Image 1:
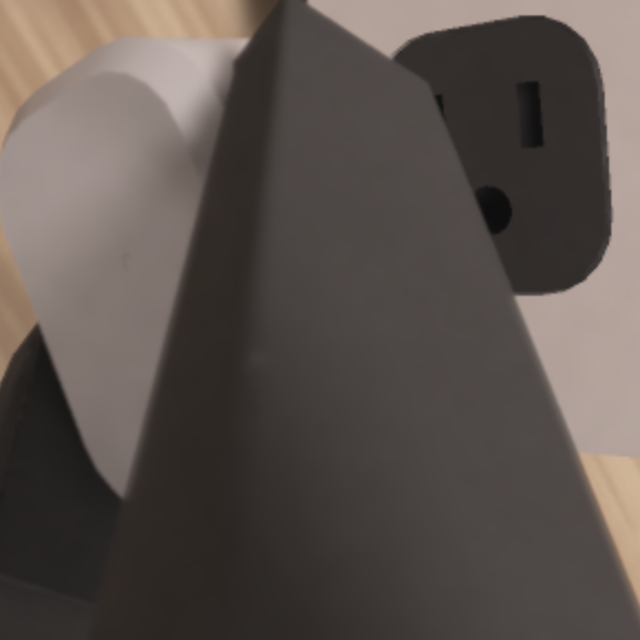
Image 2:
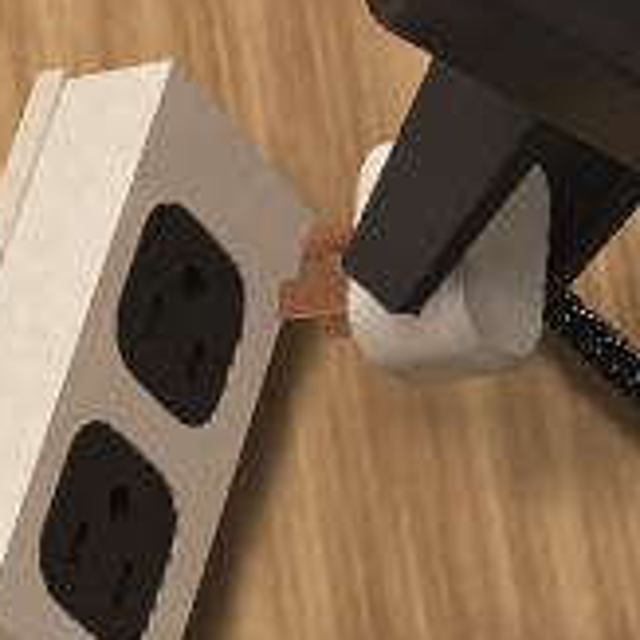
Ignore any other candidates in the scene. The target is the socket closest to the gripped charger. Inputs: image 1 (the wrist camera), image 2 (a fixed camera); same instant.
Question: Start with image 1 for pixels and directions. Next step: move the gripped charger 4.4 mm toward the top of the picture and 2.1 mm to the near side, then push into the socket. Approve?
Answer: Not yet. Tilt the gripped charger's back end 2.7° to the far side, pivoting on its tip. Roll it 17.1° clockwise, as seen from its back end. Then make that move, and push it straight in.
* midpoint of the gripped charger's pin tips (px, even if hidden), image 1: (381, 227)
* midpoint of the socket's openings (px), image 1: (484, 163)
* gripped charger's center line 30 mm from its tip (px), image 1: (205, 278)
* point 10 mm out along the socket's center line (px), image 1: (445, 171)
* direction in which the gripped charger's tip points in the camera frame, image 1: [0.55, -0.21, 0.81]
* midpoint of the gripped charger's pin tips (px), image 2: (307, 281)
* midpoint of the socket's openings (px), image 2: (183, 314)
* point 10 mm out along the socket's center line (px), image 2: (231, 308)
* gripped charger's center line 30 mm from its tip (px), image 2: (458, 255)
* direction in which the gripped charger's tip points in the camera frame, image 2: [-0.73, 0.05, 0.68]
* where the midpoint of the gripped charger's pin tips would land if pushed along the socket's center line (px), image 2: (195, 296)
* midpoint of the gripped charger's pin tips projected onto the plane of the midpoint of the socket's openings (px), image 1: (477, 201)
